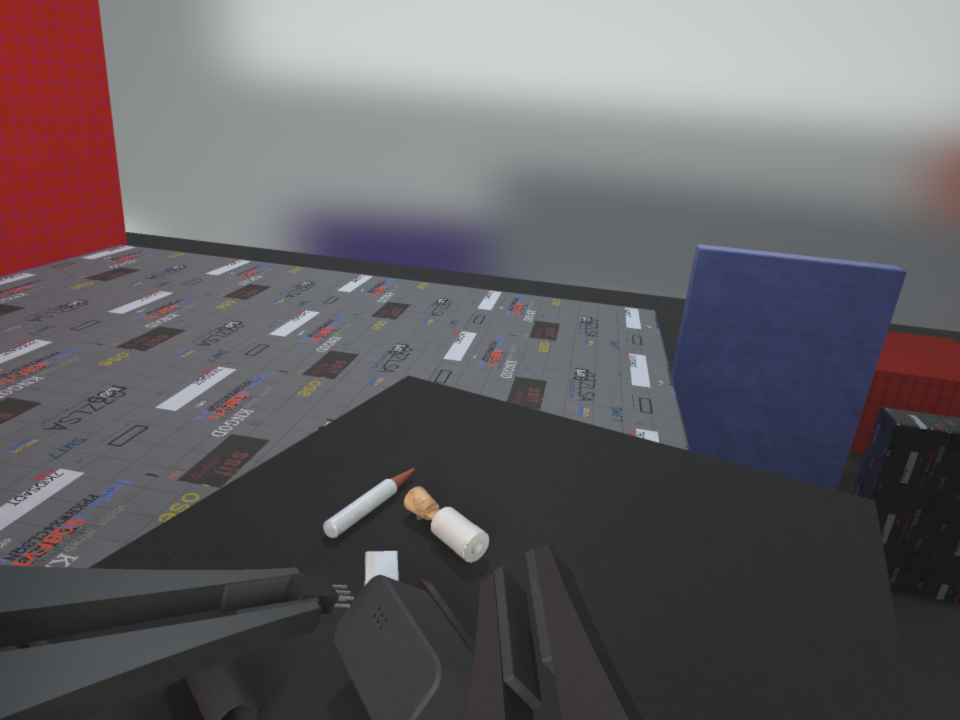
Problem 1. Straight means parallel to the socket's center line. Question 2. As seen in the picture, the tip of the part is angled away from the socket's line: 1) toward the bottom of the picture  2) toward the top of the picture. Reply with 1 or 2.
2
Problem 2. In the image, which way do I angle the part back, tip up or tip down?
Tip down
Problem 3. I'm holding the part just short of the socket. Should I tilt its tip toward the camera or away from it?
Away from the camera.
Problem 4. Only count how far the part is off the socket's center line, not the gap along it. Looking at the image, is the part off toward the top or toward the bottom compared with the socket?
It's off toward the top of the image.
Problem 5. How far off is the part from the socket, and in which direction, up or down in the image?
3.6 mm up
